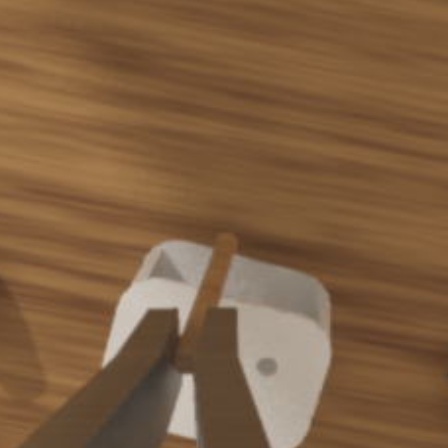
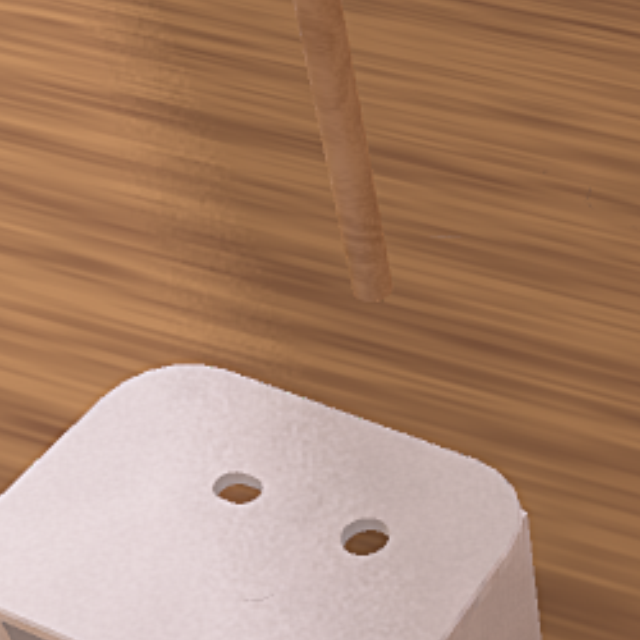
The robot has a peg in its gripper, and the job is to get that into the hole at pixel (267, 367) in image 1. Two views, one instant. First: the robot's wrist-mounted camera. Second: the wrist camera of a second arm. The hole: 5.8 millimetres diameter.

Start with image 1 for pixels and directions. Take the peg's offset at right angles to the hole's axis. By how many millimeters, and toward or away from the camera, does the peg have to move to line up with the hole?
34.5 mm away from the camera.
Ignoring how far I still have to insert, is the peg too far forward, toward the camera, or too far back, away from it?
It's too far forward.
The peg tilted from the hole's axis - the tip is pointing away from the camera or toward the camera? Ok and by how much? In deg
0.0°
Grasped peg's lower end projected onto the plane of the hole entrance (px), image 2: [378, 317]
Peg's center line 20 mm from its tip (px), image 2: [348, 164]
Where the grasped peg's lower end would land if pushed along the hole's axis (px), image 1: [228, 236]
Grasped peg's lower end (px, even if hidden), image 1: [227, 241]
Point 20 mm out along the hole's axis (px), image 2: [336, 413]
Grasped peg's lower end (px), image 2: [373, 292]
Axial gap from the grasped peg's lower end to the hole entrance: 4.2 mm
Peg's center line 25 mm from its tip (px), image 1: [215, 276]
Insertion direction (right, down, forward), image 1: [-0.02, -0.22, 0.97]
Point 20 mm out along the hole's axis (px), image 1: [262, 405]
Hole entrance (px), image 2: [365, 536]
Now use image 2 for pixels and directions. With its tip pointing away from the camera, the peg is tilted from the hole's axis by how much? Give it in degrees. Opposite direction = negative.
0.0
